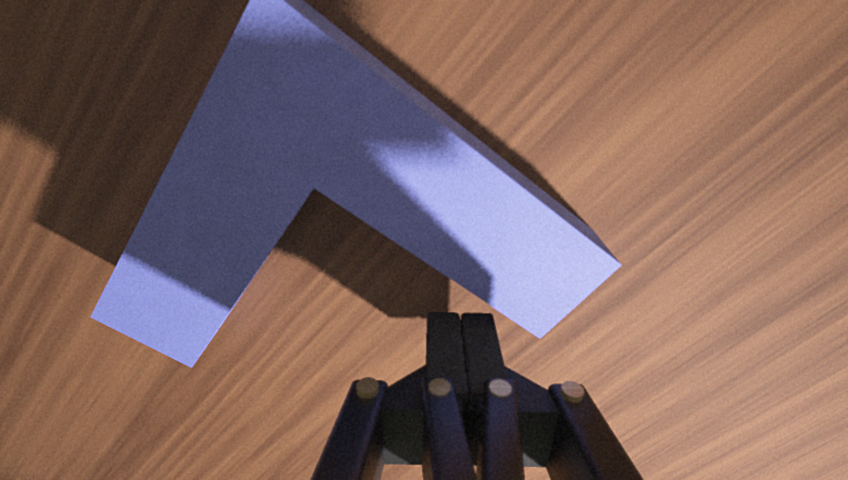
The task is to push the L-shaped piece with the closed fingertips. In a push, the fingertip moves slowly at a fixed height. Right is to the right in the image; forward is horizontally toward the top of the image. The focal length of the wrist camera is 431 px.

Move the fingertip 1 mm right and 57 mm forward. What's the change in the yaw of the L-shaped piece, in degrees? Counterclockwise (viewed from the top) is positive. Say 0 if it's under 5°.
41
